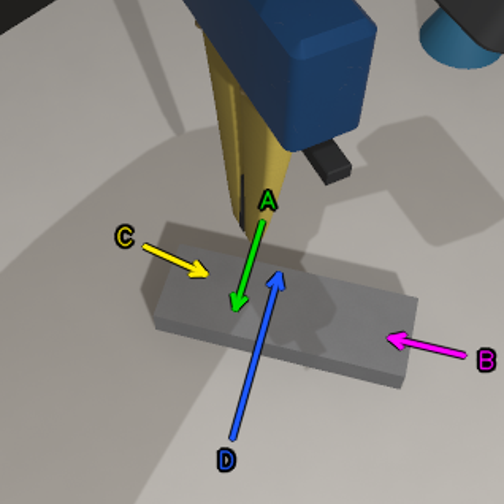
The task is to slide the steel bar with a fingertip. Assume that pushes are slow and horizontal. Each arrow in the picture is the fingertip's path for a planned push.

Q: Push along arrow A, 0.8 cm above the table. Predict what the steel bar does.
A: It slides, and turns counterclockwise by about 30° (seen from above).
